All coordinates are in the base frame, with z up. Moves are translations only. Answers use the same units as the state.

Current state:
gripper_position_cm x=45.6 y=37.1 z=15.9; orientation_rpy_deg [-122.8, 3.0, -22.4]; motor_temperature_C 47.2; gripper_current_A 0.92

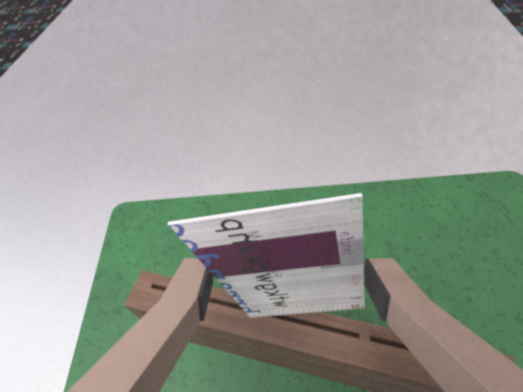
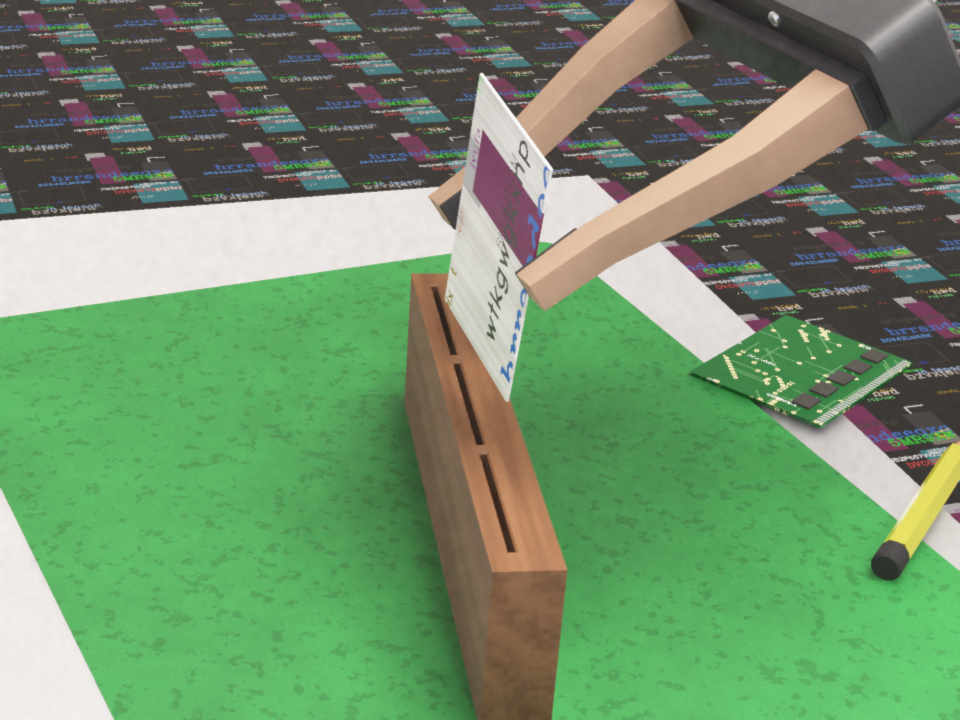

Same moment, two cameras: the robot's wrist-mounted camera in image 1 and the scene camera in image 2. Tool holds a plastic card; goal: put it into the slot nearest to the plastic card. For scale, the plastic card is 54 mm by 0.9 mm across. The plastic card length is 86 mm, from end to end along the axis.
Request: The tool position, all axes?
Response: x=45.6 y=37.1 z=15.9

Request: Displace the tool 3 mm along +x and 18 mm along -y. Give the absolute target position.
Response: x=45.9 y=35.3 z=15.9
